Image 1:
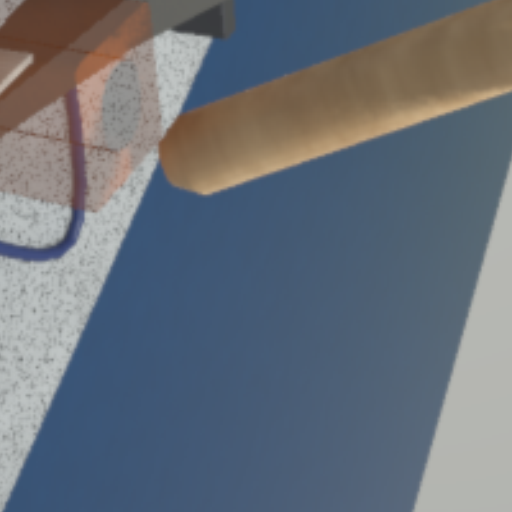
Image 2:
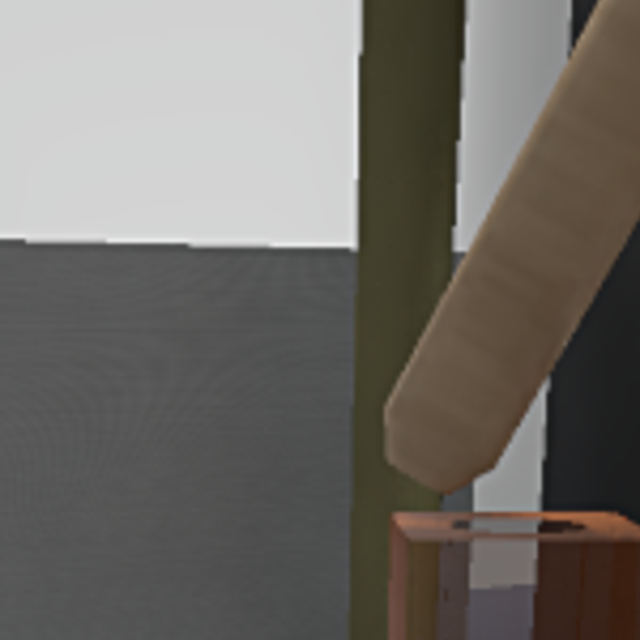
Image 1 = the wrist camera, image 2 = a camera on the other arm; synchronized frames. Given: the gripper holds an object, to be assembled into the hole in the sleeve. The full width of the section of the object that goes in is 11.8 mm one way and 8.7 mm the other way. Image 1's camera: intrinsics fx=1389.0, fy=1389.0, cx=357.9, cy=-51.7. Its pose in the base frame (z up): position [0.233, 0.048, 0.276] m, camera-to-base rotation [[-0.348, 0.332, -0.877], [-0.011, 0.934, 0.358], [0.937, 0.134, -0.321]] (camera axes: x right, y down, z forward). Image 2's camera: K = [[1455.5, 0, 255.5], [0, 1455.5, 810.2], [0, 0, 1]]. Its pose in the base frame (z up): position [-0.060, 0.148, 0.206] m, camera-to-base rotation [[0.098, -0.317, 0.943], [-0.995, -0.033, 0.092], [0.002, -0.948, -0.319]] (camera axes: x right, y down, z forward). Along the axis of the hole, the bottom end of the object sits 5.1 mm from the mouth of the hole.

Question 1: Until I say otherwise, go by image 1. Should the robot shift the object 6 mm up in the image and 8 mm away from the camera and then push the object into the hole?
Not yet. That move goes the wrong way. Swing the object's back end 27° down in the image and 8° away from the camera, pivoting on its leading end. Turn it 17° counterclockwise, as seen from its back end. Shift the object 6 mm up in the image and 8 mm toward the camera. Then push it straight in.
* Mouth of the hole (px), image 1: [121, 105]
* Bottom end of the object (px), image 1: [170, 162]
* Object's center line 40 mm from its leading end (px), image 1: [425, 72]
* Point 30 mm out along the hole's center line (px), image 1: [326, 145]
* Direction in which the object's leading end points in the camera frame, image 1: [-0.88, 0.35, 0.33]
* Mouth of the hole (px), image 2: [518, 525]
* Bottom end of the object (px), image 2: [419, 474]
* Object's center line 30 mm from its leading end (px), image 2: [591, 163]
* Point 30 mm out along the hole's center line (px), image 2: [537, 190]
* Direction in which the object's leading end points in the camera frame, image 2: [-0.44, 0.78, 0.44]
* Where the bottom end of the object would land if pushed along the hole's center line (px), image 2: [417, 529]
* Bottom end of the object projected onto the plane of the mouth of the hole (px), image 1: [138, 155]

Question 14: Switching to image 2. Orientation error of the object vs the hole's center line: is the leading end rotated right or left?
Left

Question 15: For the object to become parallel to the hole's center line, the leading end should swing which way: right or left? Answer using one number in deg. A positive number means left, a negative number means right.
-27
